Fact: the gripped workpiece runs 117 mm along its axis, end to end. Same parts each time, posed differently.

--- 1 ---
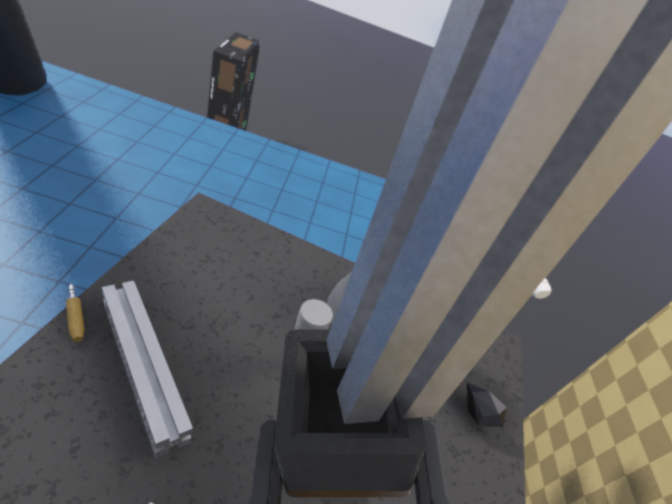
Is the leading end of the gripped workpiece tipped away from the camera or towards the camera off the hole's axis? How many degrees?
2° towards
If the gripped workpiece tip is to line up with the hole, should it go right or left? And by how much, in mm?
6 mm left
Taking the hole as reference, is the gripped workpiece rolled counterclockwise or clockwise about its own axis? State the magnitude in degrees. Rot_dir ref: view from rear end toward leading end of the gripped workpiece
11° counterclockwise
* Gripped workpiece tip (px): x=377, y=377
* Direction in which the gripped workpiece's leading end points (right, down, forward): [-0.23, 0.70, 0.67]

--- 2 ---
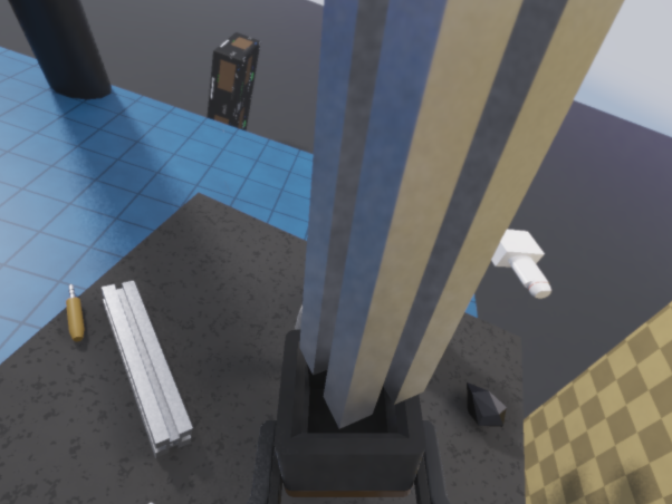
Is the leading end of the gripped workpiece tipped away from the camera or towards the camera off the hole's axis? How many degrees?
1° away
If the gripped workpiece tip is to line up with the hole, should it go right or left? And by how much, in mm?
2 mm left
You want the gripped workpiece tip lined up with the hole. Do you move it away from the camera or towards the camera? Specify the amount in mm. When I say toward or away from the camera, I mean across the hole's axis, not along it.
0 mm
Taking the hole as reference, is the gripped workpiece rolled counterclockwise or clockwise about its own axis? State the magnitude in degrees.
26° counterclockwise
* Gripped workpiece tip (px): x=360, y=369
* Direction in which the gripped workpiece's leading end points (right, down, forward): [-0.10, 0.69, 0.72]

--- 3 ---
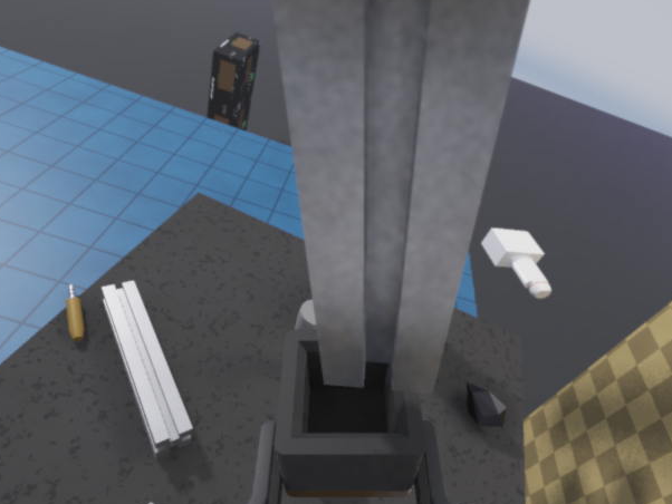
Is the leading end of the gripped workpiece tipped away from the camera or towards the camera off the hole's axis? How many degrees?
3° away
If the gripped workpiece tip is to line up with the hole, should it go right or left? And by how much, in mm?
6 mm left
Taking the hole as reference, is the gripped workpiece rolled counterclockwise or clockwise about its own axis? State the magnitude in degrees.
7° clockwise
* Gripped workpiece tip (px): x=380, y=343
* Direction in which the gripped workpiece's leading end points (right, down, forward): [0.04, 0.68, 0.73]

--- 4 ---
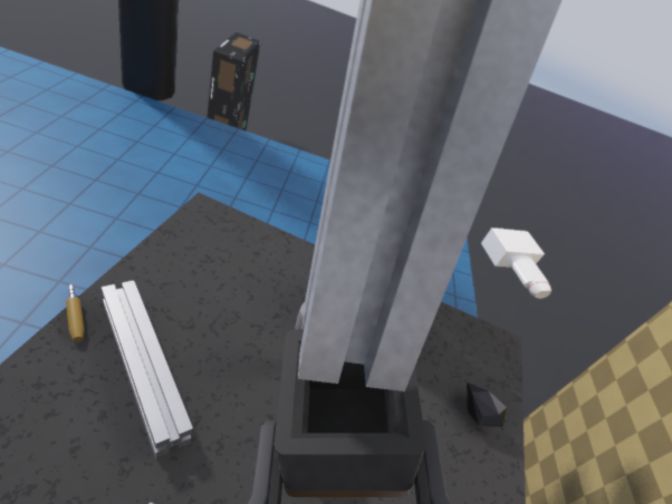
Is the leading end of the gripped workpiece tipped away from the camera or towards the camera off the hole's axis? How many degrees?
12° towards
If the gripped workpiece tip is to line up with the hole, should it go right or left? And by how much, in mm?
0 mm
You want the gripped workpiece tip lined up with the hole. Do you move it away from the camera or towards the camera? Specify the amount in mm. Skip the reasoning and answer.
0 mm
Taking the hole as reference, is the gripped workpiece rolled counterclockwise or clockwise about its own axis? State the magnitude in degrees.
0°
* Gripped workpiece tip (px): x=350, y=346
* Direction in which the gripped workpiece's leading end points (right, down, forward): [-0.18, 0.82, 0.54]
